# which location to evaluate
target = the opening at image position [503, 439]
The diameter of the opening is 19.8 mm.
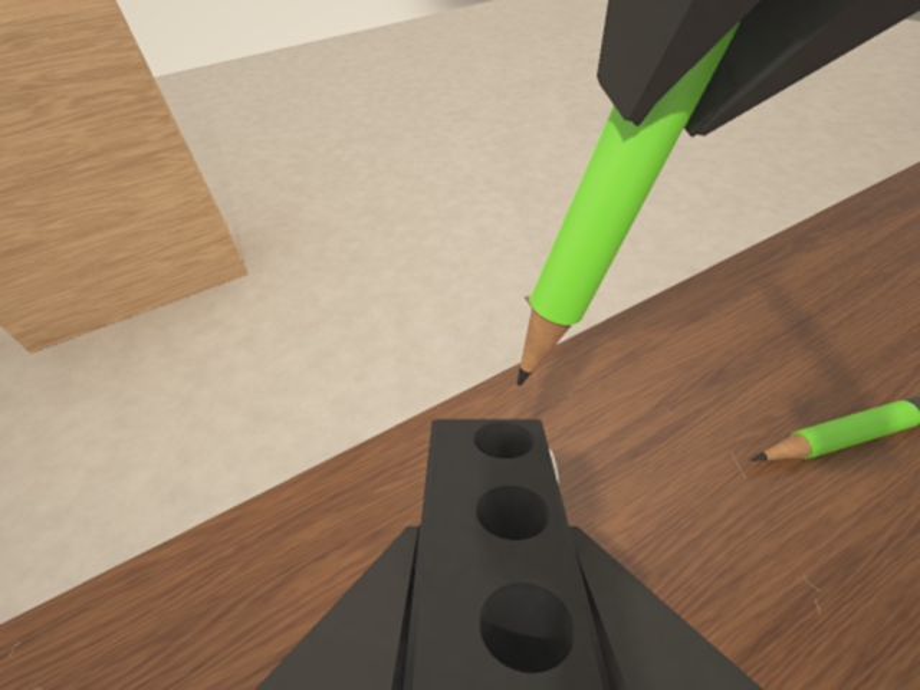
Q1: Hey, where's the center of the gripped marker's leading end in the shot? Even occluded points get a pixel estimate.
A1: [518, 384]

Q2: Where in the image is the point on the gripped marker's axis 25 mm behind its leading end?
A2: [542, 335]

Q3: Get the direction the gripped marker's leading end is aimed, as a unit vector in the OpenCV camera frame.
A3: [-0.27, 0.75, 0.61]

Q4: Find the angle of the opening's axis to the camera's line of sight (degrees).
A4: 54

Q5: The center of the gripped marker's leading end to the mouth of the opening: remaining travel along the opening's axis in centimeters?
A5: 0.20 cm

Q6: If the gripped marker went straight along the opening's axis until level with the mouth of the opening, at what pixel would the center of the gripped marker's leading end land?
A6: [518, 388]

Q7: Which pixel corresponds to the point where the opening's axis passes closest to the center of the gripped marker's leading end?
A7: [503, 434]

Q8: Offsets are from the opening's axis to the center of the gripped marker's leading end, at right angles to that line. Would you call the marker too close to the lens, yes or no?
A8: No

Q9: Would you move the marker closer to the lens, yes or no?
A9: Yes

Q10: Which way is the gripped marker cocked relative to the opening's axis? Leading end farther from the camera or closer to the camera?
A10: farther

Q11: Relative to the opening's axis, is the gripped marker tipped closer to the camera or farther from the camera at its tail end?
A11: closer

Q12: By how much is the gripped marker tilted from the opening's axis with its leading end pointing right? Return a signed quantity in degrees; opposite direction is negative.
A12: -17

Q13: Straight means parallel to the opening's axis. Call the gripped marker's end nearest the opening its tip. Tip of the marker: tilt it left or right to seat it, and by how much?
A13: Right by 17°

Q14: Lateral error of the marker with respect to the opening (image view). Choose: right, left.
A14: Right

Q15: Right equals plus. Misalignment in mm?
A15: 4.4 mm
